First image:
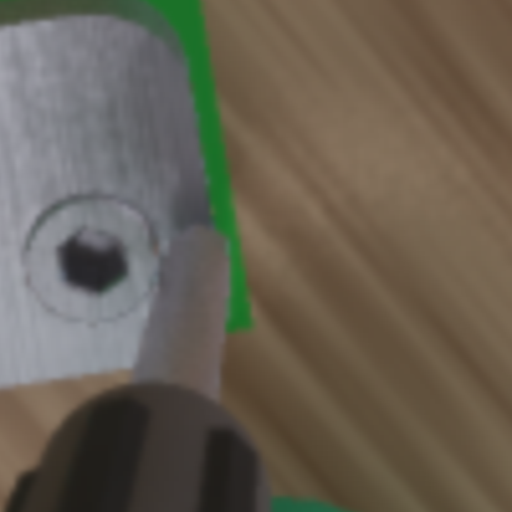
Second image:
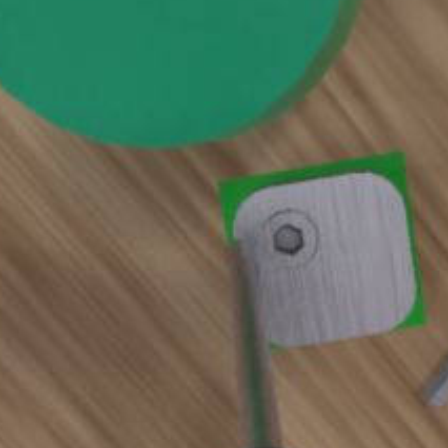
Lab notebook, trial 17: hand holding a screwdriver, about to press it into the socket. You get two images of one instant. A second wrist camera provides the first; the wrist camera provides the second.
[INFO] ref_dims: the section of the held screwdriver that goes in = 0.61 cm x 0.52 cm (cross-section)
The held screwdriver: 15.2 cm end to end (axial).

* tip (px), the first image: (199, 255)
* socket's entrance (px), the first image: (91, 262)
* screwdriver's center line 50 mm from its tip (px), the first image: (177, 369)
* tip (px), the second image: (242, 251)
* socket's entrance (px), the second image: (289, 240)
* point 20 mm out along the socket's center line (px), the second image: (289, 255)
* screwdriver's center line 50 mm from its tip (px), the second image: (253, 364)
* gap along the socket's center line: 2.6 mm
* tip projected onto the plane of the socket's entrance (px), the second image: (242, 249)
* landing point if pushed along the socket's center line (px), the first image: (198, 244)

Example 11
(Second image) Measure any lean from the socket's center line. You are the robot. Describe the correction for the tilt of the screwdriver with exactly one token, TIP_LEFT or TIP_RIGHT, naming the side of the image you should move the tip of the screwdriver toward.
TIP_RIGHT

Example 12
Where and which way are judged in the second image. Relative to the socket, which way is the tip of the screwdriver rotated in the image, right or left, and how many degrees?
Left, 4.3 degrees

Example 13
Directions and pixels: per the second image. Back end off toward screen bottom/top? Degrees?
Toward screen bottom, 12.8°

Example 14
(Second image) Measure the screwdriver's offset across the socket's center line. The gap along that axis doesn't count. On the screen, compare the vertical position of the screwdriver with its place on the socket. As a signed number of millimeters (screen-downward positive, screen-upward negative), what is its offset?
+1.9 mm

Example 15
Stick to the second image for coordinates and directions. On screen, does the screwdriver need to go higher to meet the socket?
Yes

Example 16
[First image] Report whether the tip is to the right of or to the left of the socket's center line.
right

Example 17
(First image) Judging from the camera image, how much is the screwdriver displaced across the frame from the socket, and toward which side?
9.9 mm toward the right
